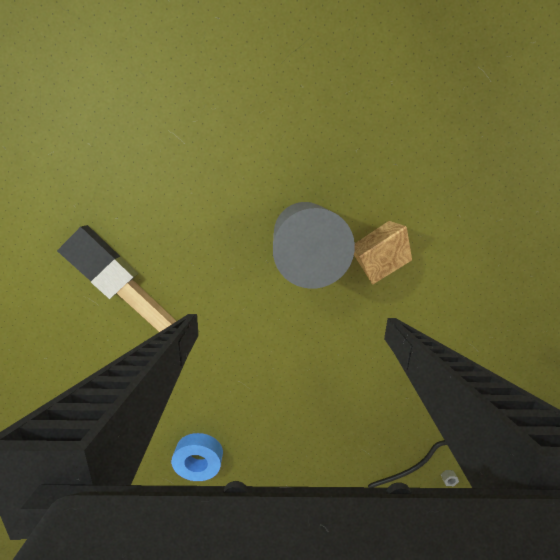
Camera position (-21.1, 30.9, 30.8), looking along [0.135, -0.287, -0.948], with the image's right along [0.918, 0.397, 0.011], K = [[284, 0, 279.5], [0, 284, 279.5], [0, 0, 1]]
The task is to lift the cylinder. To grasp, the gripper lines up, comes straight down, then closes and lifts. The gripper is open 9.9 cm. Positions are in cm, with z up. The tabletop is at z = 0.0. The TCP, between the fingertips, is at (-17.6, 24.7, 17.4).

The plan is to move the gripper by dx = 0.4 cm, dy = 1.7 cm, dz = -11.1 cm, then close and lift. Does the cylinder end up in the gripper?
Yes.
